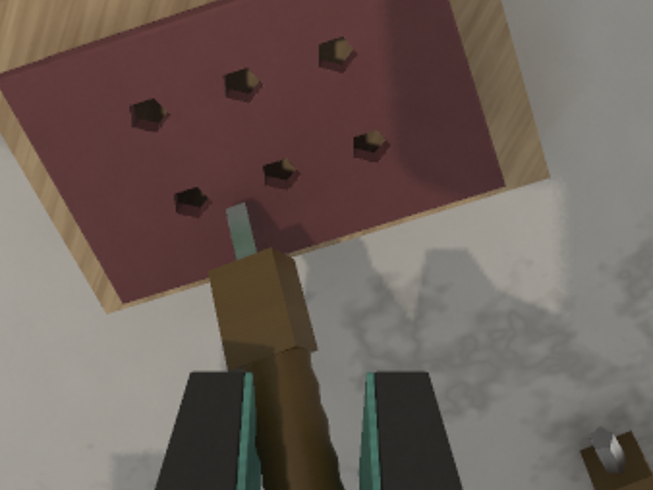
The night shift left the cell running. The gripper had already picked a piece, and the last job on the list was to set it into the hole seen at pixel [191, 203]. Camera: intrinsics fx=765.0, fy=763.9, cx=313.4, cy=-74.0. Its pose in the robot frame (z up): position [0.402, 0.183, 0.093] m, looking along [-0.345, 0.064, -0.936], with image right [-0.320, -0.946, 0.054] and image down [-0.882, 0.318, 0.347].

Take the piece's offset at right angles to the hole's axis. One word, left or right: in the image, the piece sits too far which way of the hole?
right
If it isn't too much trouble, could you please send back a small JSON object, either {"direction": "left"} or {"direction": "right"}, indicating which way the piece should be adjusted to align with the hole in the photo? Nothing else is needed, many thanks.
{"direction": "left"}
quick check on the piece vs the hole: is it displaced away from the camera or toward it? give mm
toward the camera, 0.8 mm
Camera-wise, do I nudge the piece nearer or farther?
farther
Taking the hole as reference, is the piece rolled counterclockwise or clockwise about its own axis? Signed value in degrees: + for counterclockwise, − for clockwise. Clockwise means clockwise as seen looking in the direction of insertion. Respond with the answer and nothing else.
2
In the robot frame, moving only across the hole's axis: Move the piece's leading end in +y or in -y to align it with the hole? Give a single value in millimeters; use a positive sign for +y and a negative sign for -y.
5.8
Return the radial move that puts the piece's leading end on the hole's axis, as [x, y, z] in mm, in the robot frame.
[1.8, 5.8, 0.0]
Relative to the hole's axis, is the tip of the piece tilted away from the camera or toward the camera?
Toward
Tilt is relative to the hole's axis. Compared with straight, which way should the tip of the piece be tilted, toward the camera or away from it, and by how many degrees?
Away from the camera, 32°
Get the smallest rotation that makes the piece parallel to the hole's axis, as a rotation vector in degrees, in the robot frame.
[-3, 36, 0]
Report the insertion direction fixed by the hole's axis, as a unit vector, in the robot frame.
[0.00, 0.00, -1.00]
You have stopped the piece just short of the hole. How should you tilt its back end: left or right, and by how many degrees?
Left, 18°
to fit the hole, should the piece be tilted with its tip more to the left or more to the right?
right
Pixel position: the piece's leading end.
x=239, y=207
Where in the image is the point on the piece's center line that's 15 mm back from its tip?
x=269, y=337
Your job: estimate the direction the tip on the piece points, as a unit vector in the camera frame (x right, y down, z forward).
[-0.28, -0.78, 0.56]
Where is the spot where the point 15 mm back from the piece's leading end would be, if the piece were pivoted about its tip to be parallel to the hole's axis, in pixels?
x=234, y=305
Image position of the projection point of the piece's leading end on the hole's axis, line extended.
x=190, y=210
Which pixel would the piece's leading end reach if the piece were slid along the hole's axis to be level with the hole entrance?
x=240, y=200
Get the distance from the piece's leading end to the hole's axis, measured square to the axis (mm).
6.1 mm
